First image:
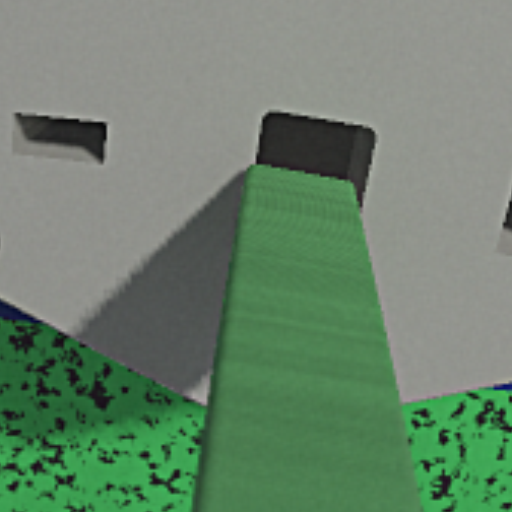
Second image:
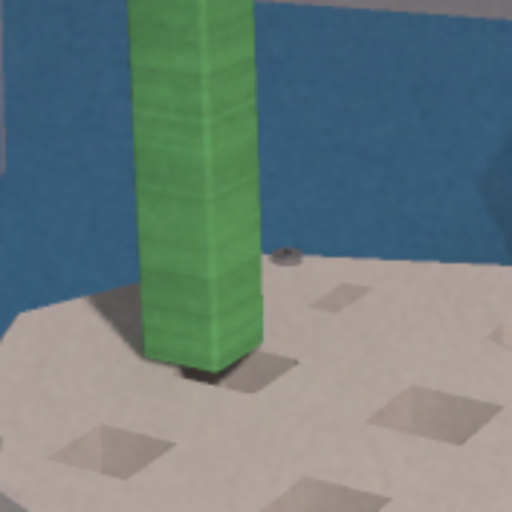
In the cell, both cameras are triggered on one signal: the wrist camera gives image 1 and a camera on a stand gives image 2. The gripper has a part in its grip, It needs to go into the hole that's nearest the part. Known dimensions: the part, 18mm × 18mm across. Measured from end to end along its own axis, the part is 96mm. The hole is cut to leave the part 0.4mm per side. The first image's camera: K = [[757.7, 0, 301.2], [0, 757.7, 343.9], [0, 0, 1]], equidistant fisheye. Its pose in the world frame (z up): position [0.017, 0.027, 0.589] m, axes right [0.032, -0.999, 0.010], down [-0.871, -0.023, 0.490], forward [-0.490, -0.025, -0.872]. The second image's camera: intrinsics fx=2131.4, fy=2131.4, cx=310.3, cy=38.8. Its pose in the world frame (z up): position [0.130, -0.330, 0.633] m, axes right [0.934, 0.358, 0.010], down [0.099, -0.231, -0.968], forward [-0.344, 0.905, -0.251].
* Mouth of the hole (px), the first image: (311, 173)
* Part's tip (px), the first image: (291, 222)
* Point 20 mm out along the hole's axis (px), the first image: (314, 213)
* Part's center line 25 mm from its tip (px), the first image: (291, 291)
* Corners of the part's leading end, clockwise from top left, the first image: (247, 162), (356, 183), (332, 279), (229, 261)
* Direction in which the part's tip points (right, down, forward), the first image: [-0.01, -0.52, 0.85]
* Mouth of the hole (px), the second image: (236, 367)
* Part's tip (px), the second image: (203, 348)
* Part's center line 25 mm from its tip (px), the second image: (198, 226)
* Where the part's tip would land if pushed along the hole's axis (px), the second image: (203, 355)
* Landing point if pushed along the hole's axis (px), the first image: (291, 219)
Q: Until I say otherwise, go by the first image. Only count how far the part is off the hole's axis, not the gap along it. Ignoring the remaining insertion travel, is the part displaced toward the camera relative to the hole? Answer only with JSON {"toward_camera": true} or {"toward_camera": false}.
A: {"toward_camera": false}
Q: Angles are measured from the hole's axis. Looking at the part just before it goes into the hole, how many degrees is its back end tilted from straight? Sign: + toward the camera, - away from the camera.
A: -2°
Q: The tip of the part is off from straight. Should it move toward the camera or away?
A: away
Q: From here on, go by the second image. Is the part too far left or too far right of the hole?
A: left
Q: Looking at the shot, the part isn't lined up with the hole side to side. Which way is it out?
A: Left
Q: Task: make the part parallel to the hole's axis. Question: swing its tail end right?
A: Yes
